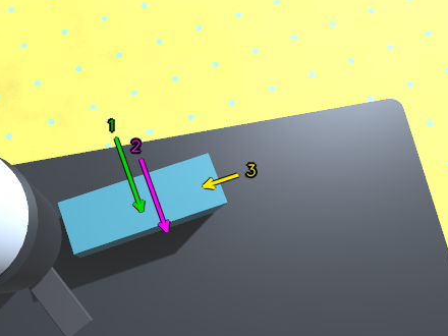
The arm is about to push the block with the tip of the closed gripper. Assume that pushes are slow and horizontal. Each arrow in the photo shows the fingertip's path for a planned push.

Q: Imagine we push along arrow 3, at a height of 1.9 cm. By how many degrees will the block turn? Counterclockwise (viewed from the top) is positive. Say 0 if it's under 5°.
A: 0

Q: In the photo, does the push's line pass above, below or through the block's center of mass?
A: Through it

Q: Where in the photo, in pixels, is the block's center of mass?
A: (141, 207)

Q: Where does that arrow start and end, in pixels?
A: From (237, 175) to (204, 186)
